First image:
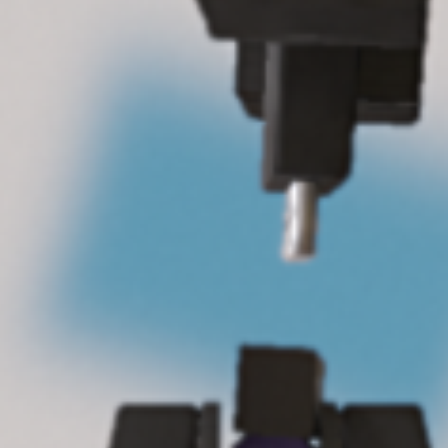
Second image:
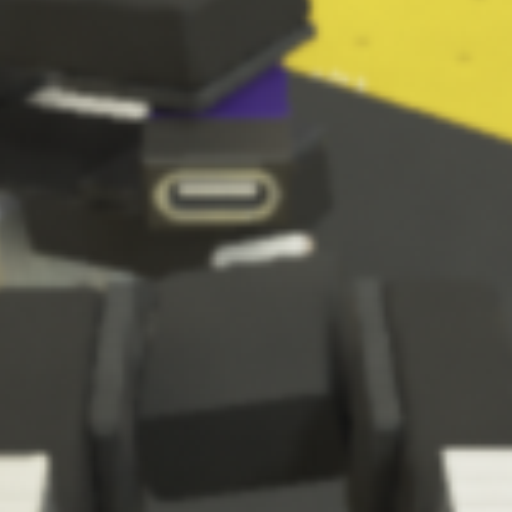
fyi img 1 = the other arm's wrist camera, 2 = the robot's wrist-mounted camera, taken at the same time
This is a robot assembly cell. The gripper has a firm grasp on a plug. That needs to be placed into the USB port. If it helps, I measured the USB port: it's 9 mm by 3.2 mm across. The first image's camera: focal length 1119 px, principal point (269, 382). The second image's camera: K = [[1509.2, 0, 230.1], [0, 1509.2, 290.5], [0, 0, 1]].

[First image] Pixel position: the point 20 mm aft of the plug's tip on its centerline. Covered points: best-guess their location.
(311, 49)
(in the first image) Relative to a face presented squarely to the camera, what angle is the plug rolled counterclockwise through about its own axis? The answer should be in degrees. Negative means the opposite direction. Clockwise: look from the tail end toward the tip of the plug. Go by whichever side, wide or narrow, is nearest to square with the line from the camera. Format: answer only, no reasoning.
7.2
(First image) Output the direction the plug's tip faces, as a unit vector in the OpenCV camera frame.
[-0.06, 1.00, 0.03]
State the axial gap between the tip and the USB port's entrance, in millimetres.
9.2 mm
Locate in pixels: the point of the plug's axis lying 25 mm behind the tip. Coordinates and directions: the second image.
(239, 443)
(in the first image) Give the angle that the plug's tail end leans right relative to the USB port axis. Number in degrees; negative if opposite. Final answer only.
-0.8
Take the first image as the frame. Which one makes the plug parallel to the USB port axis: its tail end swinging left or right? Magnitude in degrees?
Right, 0.8 degrees
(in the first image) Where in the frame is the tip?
(299, 259)
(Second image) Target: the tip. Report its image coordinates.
(263, 253)
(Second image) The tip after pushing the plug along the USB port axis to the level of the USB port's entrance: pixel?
(261, 198)
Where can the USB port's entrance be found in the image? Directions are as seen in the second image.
(217, 195)
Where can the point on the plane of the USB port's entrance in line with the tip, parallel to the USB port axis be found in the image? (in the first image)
(292, 354)
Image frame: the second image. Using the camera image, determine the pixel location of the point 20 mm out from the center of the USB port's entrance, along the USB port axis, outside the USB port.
(215, 324)
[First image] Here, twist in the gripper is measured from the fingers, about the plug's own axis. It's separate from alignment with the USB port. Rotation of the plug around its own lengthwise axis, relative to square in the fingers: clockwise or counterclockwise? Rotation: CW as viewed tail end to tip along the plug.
Counterclockwise
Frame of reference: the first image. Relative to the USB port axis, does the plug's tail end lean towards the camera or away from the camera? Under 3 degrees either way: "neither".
Towards
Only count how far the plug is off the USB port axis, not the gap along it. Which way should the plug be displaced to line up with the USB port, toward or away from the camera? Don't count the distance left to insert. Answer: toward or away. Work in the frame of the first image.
toward
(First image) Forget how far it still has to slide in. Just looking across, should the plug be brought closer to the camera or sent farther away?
closer
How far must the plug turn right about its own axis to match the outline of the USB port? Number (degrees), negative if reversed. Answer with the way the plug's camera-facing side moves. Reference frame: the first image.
-12.5
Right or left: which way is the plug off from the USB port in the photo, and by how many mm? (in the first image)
Right, 0.7 mm
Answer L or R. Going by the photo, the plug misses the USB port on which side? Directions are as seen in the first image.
R
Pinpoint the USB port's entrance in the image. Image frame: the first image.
(285, 350)
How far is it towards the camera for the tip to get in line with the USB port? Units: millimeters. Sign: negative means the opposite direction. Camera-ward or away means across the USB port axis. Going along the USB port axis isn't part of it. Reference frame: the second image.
0.3
